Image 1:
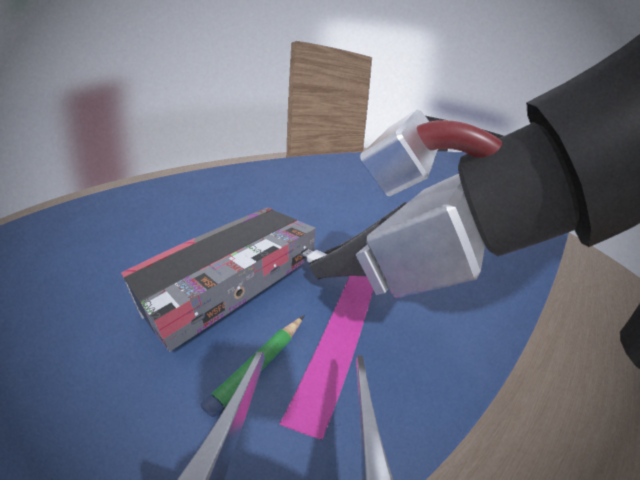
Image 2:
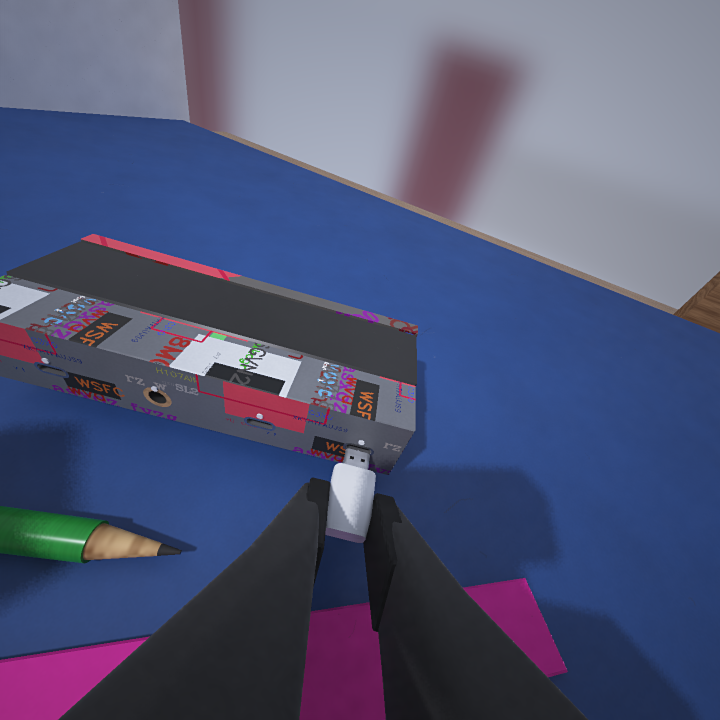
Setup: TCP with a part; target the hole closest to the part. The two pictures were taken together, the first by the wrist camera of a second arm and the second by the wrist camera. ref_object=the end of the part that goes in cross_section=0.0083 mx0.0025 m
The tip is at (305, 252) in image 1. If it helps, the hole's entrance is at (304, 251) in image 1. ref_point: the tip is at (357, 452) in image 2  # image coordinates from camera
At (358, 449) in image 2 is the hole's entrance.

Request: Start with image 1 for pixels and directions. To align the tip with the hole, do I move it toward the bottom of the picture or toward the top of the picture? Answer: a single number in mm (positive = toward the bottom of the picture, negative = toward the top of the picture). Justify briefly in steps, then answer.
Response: Tip at (305, 252), hole at (304, 251)
Gap along the axis ≈ 1.2 mm
Pushed straight in, it lands at (304, 251)
Its miss has a component of 0.0 px toward the top of the picture
Scale that way ≈ 1.23 px/mm
Offset = 0.0 / 1.23 = 0.0 mm
=> 0.0
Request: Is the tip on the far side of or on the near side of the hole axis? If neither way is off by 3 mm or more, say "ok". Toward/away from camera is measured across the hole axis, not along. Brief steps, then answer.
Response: Image 1: tip at (305, 252), hole at (304, 251)
Image 2: tip at (357, 452), hole at (358, 449)
Let g be the gap along the axis, d the offset away from image 1's camera, and s the offset downward in image 1
s ≈ 0.0 mm
In image 1 it looks 1.0 mm out along the axis: 0.85 g + 0.52 d = 1.0
In image 2 it looks 0.0 mm across the axis (right is positive): 0.68 d - 0.74 s = 0.0
Solving: g = 1.2 mm, d = 0.0 mm
=> ok
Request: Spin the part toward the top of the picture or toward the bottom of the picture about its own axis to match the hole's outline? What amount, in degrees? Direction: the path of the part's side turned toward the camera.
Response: 0°
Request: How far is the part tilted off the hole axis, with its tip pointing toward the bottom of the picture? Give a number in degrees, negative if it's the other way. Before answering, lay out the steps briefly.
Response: Tip at (305, 252)
10 mm back along its center line: (315, 257)
If it were straight, that would be at (315, 256)
The difference has a component of 0.1 px toward the bottom of the picture
At about 1.26 px/mm, that's 0.1 / 1.26 = 0.1 mm
Its rear end leans asin(0.1 / 10) = 1° that way, so its tip points toward the top of the picture
=> -1
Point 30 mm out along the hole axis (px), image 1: (334, 266)
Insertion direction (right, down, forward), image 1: [-0.80, -0.34, 0.49]
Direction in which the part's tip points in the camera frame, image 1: [-0.80, -0.35, 0.49]
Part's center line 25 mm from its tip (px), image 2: (344, 531)
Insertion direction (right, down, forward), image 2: [0.13, -0.63, 0.76]
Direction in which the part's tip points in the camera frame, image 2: [0.14, -0.64, 0.76]
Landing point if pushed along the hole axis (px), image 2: (358, 449)
